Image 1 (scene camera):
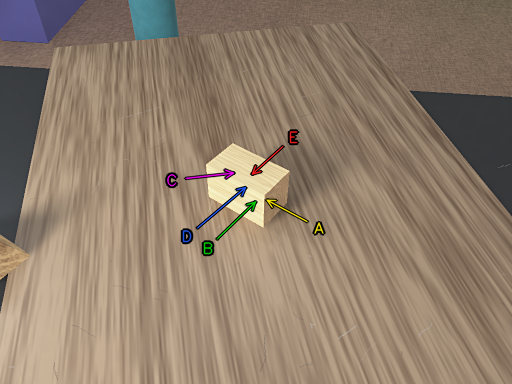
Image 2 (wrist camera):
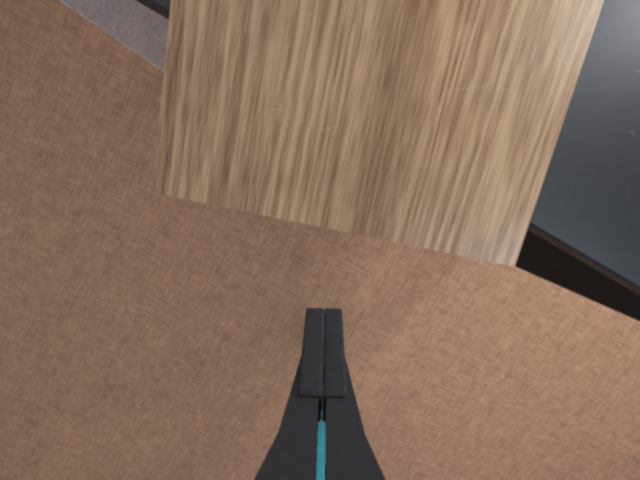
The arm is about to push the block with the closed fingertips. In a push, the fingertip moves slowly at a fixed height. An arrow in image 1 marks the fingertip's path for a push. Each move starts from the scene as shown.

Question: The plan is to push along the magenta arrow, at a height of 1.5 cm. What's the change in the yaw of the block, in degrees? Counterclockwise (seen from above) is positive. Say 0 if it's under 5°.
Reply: -19

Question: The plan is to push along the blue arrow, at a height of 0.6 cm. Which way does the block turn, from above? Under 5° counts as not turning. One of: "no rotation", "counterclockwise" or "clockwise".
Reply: clockwise
